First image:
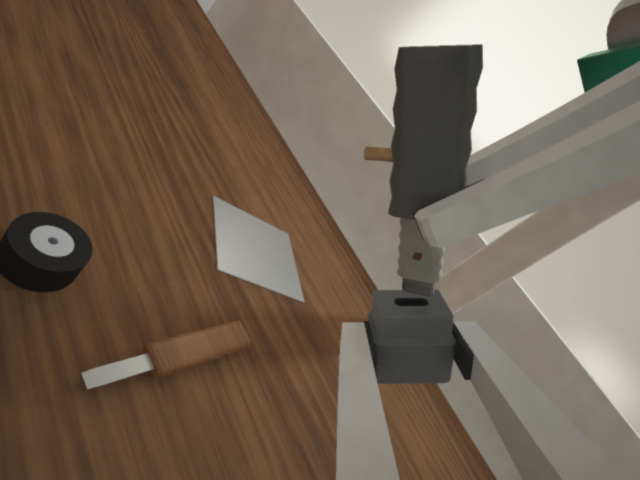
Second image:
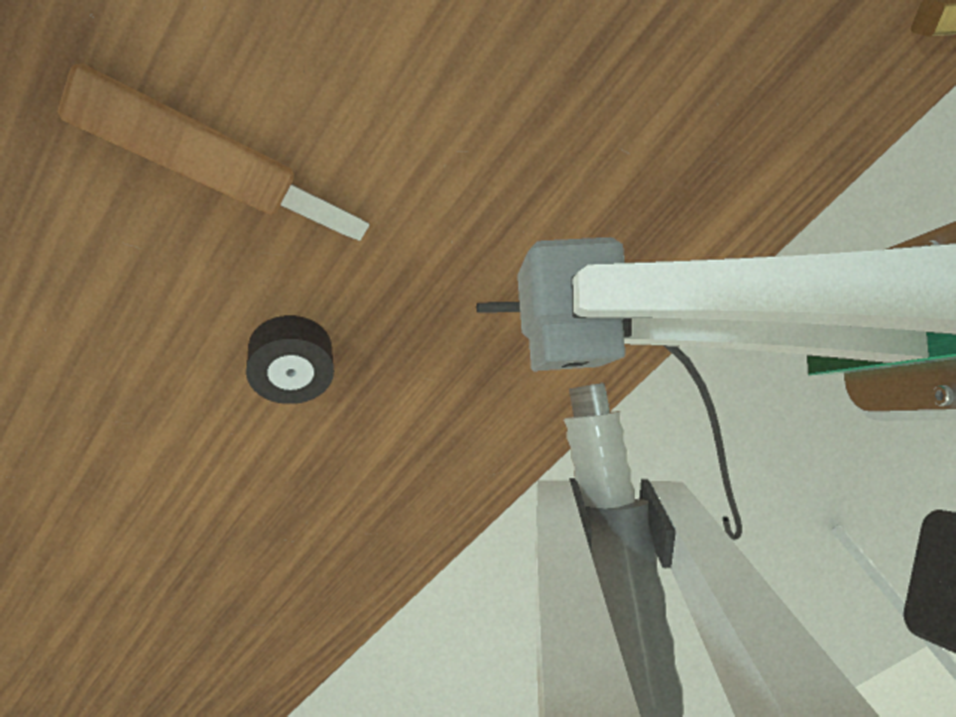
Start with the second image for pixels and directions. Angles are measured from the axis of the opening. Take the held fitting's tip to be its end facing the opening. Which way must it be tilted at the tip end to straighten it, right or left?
right
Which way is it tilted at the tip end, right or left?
left
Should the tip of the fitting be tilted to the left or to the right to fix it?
The tip should be tilted to the right.
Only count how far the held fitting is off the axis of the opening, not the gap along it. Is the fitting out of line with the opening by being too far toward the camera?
Yes
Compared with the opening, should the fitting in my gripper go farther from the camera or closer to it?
It should go farther from the camera.
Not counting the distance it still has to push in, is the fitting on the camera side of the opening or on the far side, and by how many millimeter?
On the camera side, 1 mm.
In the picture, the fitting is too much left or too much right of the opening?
Too much right
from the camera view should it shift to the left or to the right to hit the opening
to the left
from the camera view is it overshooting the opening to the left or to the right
to the right
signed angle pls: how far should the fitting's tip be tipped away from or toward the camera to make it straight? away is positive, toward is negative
+3°
